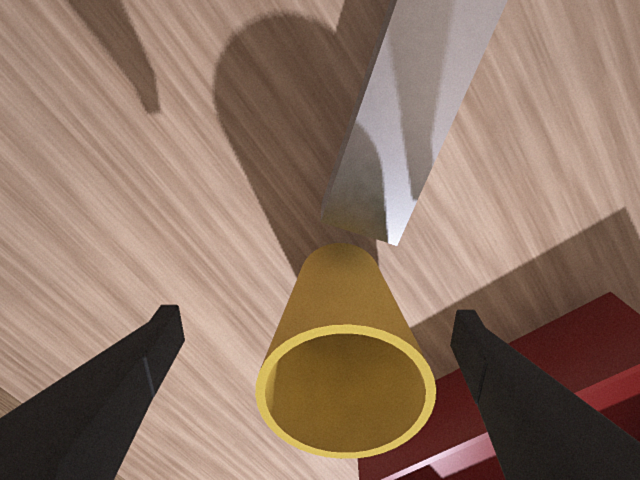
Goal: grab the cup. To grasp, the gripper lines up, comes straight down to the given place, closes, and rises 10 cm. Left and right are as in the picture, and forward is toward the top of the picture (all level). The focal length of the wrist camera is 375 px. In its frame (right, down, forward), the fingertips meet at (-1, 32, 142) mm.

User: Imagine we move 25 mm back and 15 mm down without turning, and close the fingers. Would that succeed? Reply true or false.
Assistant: true
